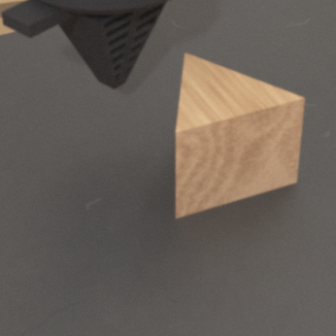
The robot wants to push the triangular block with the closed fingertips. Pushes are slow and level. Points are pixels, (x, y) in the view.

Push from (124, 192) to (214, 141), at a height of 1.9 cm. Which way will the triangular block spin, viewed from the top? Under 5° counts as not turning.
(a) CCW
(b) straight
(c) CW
a
